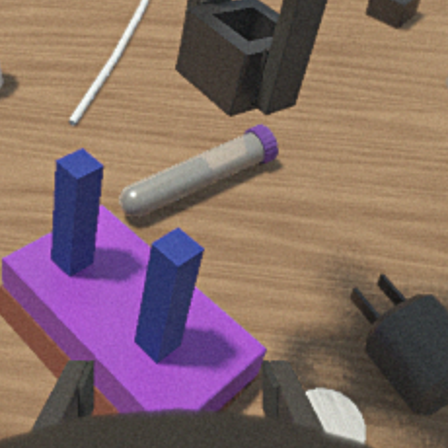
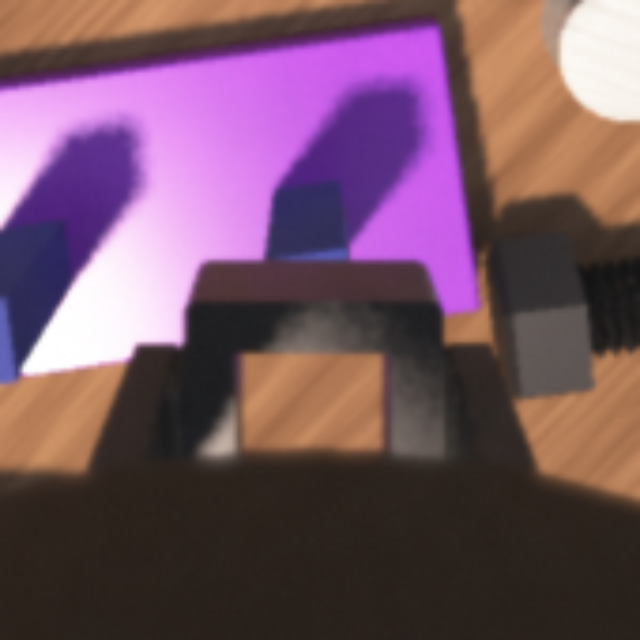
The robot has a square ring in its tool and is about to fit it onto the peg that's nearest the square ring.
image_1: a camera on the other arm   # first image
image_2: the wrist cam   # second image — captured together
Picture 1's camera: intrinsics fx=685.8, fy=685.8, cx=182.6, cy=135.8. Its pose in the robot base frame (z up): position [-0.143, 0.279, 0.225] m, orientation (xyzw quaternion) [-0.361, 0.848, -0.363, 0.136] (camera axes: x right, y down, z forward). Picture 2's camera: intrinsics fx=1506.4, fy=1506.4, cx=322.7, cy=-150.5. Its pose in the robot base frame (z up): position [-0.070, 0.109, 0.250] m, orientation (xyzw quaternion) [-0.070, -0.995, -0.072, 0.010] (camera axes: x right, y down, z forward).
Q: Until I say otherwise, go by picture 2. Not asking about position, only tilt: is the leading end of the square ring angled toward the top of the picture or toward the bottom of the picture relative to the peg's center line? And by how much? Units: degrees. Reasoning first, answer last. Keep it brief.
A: Leading end at [312, 377]
10 mm back along its center line: [312, 410]
If it were straight, that would be at [312, 415]
The difference has a component of 4.6 px toward the top of the picture
At about 11.6 px/mm, that's 4.6 / 11.6 = 0.4 mm
Its back end leans asin(0.4 / 10) = 2° that way, so its leading end points toward the bottom of the picture
=> down, 2°
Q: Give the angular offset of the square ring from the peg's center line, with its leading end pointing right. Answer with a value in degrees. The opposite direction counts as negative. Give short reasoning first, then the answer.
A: Leading end at [312, 377]
10 mm back along its center line: [312, 410]
If it were straight, that would be at [312, 415]
The difference has a component of 0.6 px right
At about 11.49 px/mm, that's 0.6 / 11.49 = 0.1 mm
Its back end leans asin(0.1 / 10) = 1° that way, so its leading end points left
=> -1
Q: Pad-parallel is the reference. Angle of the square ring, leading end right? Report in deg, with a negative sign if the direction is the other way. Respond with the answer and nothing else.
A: 0
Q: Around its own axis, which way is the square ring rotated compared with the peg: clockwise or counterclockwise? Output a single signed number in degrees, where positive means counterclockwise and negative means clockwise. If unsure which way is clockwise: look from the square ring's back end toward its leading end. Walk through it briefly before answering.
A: Across its leading end, its midline runs from [196, 377] to [428, 377]
Matched to the peg, that would run from [197, 395] to [427, 360]
So it's rolled about 8° clockwise
=> -8
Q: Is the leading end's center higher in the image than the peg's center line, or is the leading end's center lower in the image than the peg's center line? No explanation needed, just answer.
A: higher
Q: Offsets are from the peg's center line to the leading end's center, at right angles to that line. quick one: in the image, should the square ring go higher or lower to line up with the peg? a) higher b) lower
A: b
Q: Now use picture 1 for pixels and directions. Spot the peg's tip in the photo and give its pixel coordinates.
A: [178, 246]
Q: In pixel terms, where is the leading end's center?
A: [234, 83]
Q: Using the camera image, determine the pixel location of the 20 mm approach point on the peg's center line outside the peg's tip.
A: [189, 194]
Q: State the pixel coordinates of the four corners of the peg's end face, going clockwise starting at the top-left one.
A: [151, 243], [178, 226], [204, 248], [178, 266]
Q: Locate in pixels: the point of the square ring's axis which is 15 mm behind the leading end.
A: [249, 29]
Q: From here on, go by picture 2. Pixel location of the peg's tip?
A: [310, 296]
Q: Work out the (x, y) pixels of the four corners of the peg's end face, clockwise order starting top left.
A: [262, 260], [345, 248], [357, 332], [274, 344]
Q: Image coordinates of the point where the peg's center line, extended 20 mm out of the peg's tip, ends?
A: [309, 343]
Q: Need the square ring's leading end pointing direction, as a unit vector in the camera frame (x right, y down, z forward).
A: [-0.01, 0.06, 1.00]
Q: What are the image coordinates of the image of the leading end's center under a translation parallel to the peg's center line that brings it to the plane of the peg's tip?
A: [313, 242]
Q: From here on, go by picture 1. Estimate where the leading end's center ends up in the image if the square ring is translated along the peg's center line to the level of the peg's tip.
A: [197, 238]
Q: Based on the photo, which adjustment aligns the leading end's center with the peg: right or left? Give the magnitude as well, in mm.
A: left, 5.1 mm
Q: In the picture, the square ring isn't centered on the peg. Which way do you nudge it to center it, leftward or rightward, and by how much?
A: Leftward, 5.1 mm
